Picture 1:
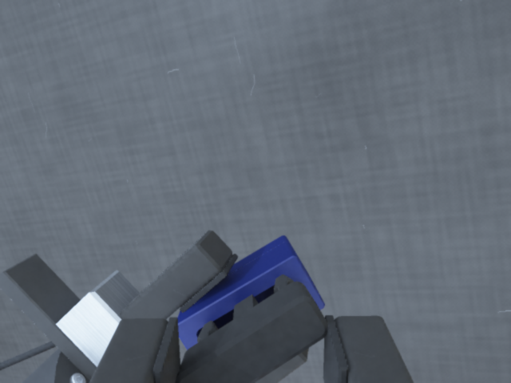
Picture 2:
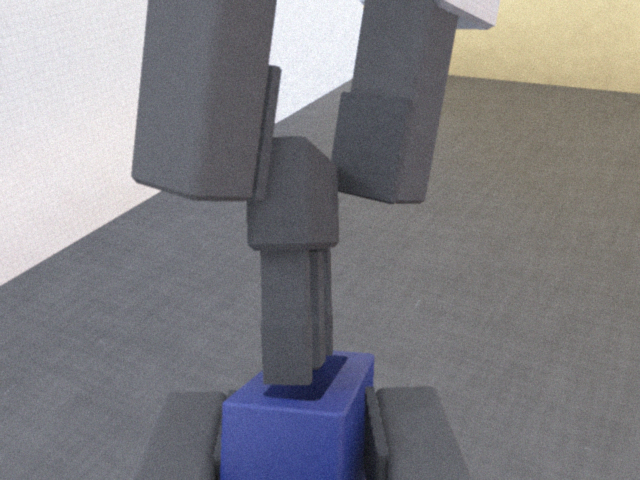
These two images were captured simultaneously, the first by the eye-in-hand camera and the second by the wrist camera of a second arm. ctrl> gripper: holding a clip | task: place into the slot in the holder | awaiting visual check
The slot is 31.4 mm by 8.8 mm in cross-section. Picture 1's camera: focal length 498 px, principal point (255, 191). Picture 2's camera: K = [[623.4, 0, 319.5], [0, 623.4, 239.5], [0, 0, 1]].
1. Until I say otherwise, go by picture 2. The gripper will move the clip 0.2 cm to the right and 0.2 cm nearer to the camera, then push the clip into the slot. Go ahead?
Not yet. Tilt the clip's tail end 3° to the right and 2° nearer to the camera, pivoting on its leading end. Then make that move, and guide it straight in.
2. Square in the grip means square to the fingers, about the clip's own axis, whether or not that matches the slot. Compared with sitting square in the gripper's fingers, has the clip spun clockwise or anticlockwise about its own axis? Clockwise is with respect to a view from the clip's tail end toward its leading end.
Anticlockwise
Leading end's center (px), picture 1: (250, 310)
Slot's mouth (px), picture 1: (249, 317)
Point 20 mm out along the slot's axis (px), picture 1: (251, 345)
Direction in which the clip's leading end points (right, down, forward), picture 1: [-0.02, -0.02, 1.00]
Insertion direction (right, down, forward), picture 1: [-0.03, -0.09, 0.99]
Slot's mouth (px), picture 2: (311, 373)
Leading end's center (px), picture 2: (302, 366)
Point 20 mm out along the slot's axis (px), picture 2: (315, 255)
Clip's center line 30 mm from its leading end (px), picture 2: (298, 192)
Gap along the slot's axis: 0.1 cm
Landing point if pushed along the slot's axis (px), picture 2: (302, 371)
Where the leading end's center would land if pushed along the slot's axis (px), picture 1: (250, 309)
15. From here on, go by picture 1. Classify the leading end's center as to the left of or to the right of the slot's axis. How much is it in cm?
0.0 cm
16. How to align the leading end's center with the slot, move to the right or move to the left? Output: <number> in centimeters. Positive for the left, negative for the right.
0.0
